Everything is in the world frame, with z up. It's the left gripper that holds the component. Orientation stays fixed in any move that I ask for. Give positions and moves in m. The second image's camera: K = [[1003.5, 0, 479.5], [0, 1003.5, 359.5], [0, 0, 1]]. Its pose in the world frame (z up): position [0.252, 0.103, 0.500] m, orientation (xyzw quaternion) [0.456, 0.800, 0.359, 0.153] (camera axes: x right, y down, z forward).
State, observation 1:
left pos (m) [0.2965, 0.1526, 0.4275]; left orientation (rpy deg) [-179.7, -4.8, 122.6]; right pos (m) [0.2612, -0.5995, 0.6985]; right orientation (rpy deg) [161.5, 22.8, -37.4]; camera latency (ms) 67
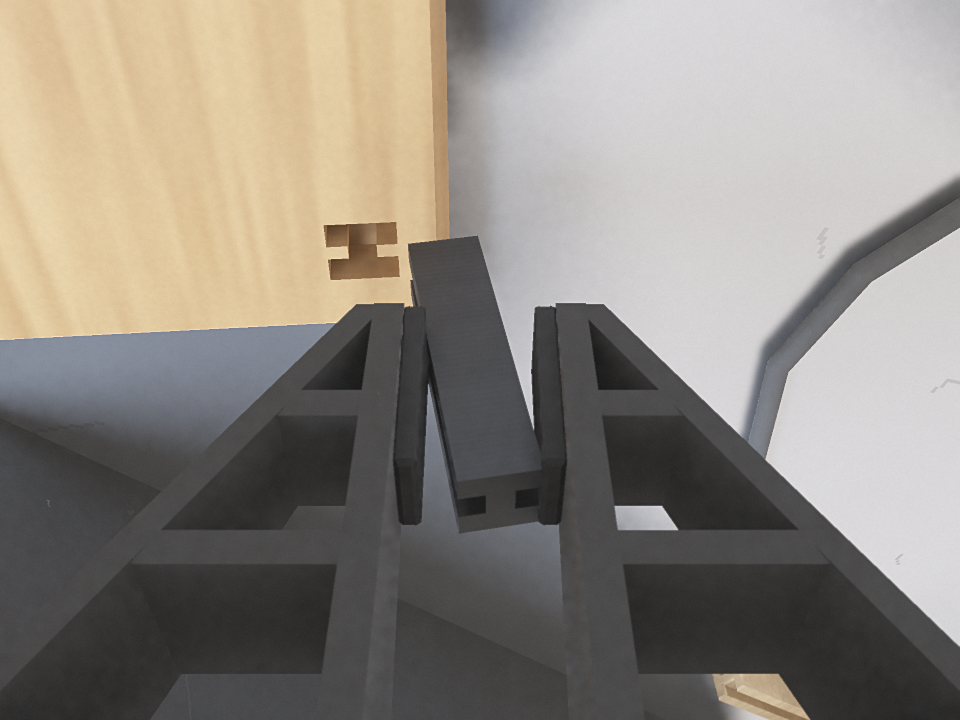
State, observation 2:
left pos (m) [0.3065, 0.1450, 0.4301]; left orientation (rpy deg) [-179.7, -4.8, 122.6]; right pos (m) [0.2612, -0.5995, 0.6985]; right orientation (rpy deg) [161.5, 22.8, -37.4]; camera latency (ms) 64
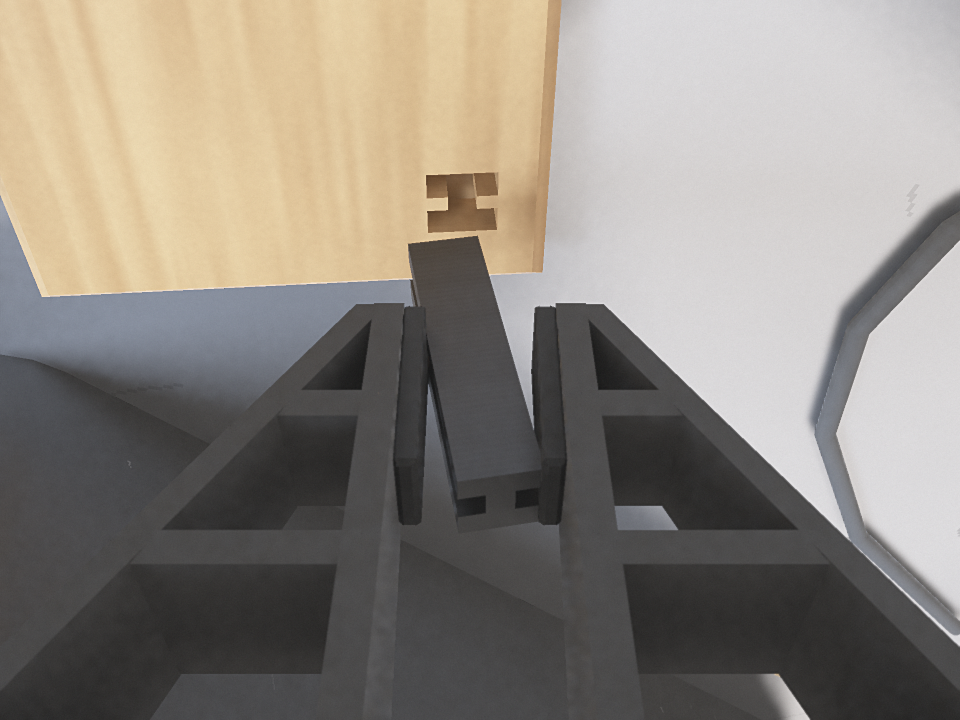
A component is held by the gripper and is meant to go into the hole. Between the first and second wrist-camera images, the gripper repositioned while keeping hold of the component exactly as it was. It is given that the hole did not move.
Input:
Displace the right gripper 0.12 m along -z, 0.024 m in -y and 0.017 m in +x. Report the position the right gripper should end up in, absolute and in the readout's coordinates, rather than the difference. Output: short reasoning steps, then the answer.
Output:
Now at [0.2612, -0.5995, 0.6985]
Move by [0.0170, -0.0240, -0.1200]
x: 0.2612 + 0.0170 = 0.2782
y: -0.5995 - 0.0240 = -0.6235
z: 0.6985 - 0.1200 = 0.5785
Final answer: [0.2782, -0.6235, 0.5785]
